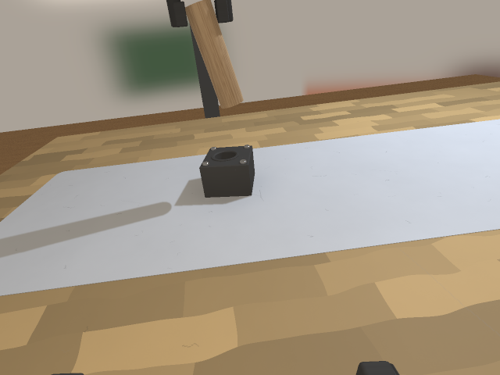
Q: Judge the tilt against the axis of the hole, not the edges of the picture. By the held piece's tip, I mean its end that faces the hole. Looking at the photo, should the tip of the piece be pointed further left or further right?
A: It should be pointed further left.

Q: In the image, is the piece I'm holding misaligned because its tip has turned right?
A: Yes

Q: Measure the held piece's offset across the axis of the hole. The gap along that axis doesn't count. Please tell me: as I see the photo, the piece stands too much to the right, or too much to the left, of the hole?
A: Too much to the right

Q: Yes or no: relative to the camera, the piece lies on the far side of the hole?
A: No

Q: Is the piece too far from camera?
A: No
